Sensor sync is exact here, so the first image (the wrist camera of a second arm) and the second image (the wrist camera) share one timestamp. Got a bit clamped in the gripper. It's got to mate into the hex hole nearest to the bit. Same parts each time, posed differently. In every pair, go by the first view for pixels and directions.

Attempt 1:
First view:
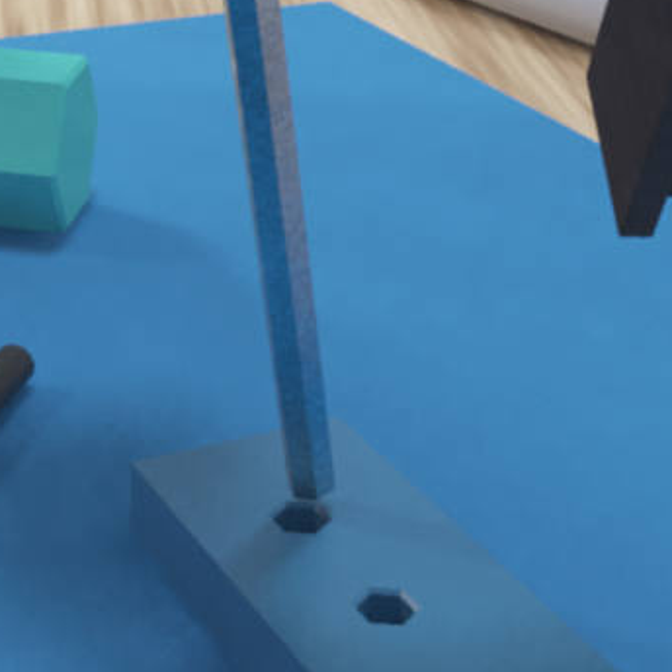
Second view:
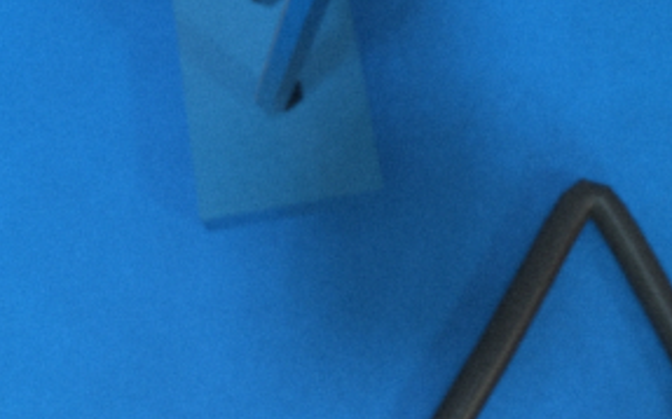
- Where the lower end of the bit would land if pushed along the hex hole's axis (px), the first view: [310, 506]

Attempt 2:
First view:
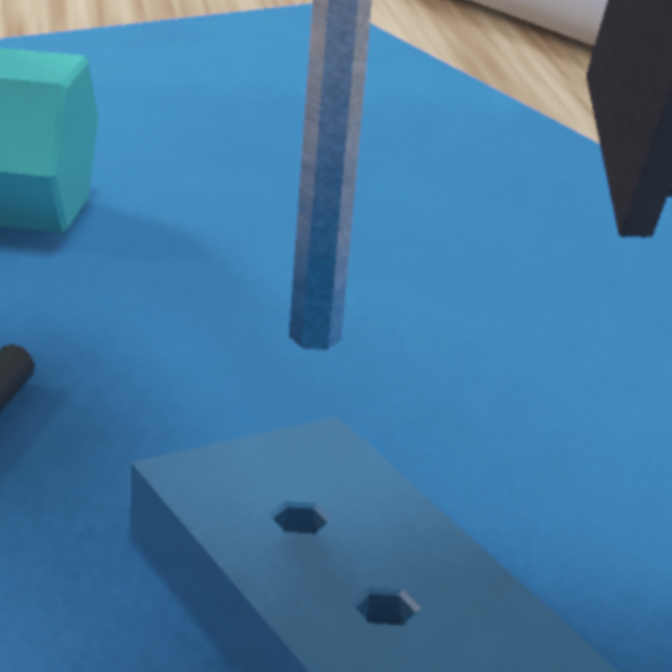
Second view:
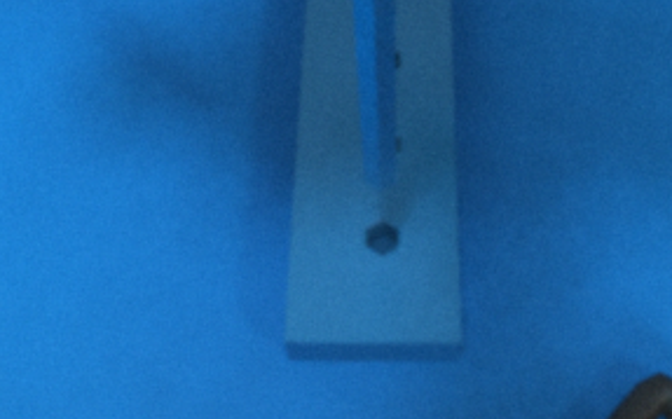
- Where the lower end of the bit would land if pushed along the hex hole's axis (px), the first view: [300, 517]

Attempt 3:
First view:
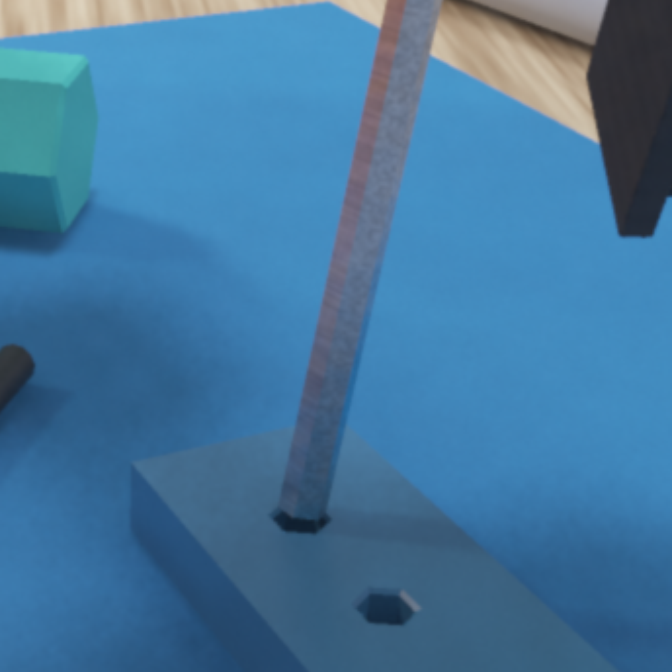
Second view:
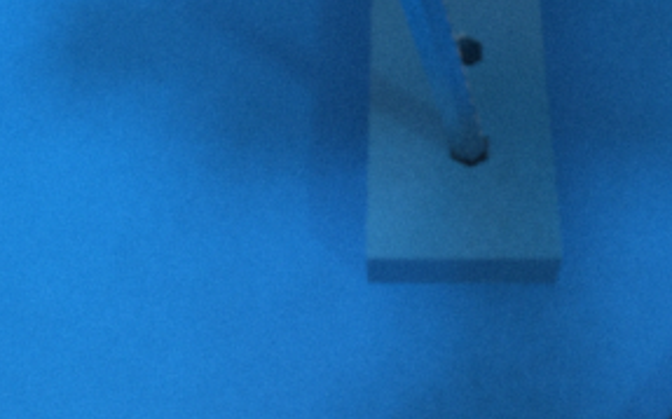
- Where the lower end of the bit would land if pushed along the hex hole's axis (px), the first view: [301, 516]

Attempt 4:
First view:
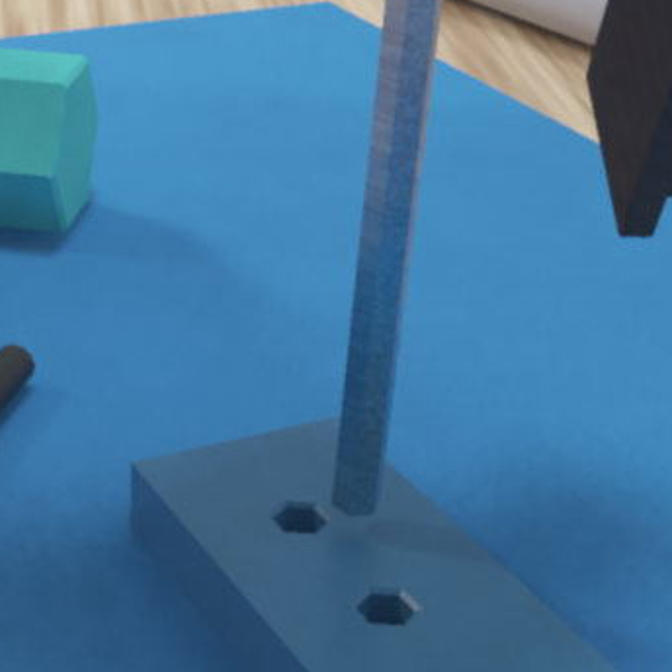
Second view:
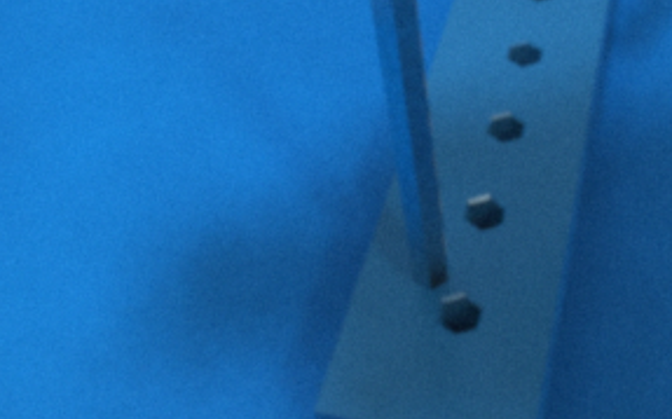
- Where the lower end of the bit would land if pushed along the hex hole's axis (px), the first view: [353, 525]
